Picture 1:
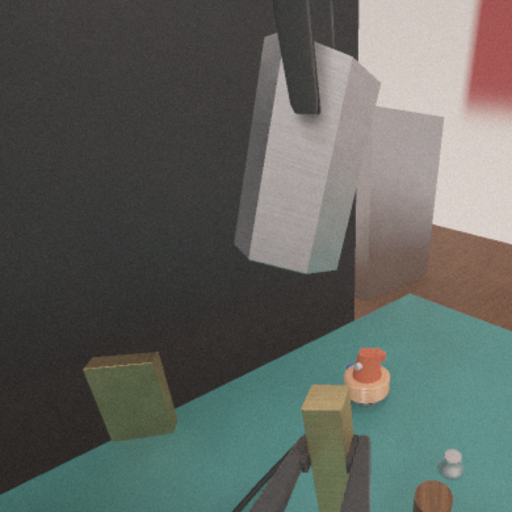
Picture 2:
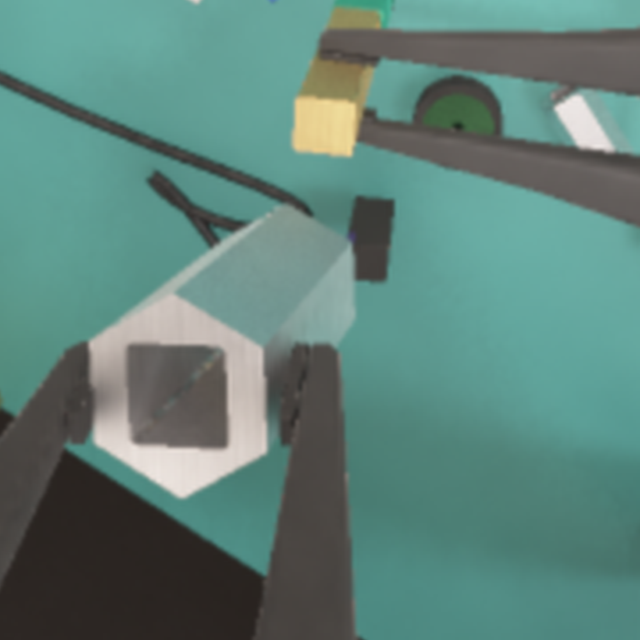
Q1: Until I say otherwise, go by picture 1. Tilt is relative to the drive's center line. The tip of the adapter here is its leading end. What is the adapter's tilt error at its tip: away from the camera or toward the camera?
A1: The tip is off by 2° toward the camera.

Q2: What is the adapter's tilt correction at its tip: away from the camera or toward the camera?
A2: The tip needs 2° away from the camera.

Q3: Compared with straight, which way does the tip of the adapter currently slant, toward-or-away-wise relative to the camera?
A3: Toward the camera

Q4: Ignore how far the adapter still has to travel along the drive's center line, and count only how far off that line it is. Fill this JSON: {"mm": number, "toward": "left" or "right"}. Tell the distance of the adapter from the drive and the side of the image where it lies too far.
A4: {"mm": 5.2, "toward": "left"}

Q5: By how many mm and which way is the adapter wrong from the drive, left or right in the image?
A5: 5.2 mm left

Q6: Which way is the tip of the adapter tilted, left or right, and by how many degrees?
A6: Left, 18 degrees

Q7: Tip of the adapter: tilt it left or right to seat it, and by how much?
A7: Right by 18°
